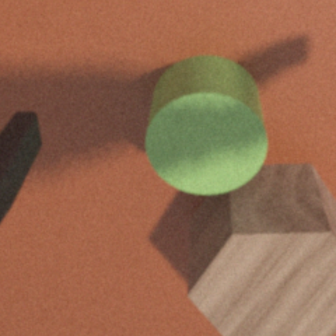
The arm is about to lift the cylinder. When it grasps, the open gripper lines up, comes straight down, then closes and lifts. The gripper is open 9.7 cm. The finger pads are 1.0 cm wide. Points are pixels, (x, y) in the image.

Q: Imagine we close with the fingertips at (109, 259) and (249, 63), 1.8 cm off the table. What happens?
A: It's held firmly, and lifts cleanly.
